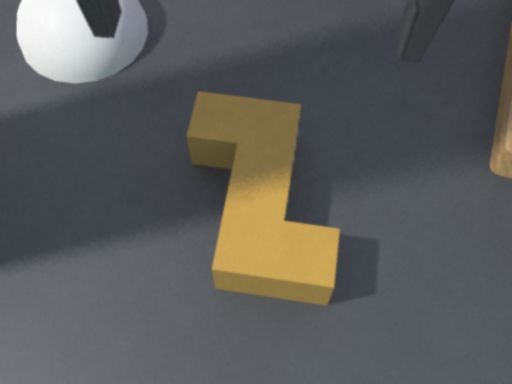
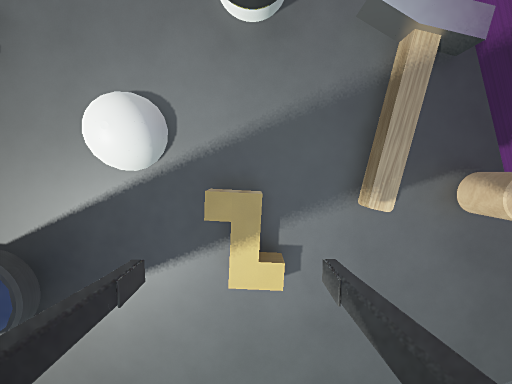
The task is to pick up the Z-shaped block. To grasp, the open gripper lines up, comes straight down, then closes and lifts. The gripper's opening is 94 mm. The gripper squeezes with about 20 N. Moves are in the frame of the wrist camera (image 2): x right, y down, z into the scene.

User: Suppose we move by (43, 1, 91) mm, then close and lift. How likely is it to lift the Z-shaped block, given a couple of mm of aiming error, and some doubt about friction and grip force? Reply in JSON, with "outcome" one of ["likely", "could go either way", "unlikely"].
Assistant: {"outcome": "unlikely"}

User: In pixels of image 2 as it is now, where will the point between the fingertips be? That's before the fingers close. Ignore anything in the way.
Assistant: (289, 237)

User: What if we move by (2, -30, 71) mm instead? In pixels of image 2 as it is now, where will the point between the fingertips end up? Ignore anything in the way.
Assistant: (244, 205)

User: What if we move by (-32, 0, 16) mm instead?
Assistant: (184, 260)
